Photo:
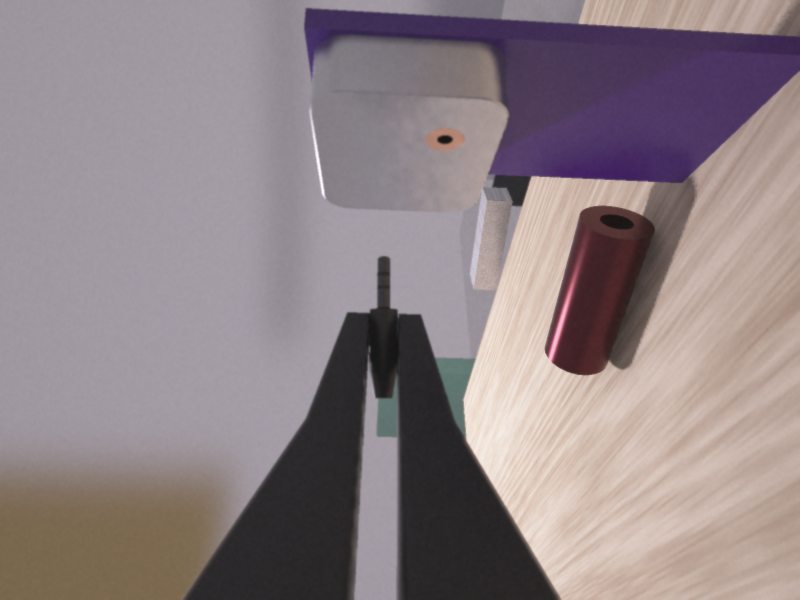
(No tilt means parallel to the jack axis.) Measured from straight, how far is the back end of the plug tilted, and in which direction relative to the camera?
11°, away from the camera

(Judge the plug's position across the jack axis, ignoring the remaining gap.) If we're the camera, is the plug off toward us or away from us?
away from us

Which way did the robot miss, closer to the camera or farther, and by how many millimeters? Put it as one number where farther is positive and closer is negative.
+18.5 mm

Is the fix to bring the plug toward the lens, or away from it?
Toward the lens, 18.5 mm.

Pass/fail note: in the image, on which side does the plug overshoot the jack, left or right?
Left

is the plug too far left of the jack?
yes

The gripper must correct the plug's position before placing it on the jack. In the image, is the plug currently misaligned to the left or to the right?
To the left
